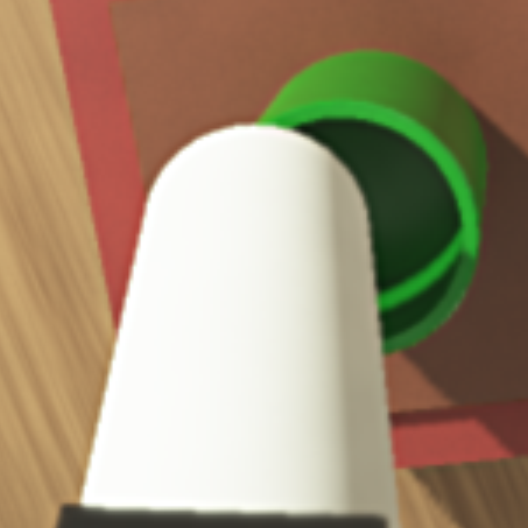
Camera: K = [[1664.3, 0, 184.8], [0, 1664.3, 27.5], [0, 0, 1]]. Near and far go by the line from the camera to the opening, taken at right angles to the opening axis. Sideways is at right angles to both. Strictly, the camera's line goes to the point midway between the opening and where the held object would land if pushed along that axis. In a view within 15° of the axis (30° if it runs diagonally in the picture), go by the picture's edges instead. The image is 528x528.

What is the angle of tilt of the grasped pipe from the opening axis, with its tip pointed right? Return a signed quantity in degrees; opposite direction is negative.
-10

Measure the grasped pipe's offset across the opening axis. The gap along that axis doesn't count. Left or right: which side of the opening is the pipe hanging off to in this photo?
left

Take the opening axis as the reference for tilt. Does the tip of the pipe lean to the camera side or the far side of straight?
It leans to the camera side, by 3°.

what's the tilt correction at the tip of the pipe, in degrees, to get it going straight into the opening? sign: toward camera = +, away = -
-3°

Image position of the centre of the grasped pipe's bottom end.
(256,231)

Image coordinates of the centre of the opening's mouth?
(343,232)

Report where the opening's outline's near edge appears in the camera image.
(393,128)

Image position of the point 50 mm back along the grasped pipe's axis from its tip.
(245,425)

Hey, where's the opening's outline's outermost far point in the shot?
(295,332)

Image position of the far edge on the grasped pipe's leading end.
(212,323)

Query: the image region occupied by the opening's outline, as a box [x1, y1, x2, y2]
[227, 116, 463, 345]

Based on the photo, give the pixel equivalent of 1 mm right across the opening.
7.3

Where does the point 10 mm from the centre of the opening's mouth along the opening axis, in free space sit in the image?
(335,253)

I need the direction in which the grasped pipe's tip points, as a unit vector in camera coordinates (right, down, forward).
[0.06, -0.28, 0.96]

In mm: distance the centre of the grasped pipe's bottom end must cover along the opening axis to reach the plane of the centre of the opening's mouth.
13 mm

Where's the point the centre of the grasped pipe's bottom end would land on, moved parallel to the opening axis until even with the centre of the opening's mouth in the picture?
(271,206)

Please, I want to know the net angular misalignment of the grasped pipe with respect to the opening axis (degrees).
11 deg
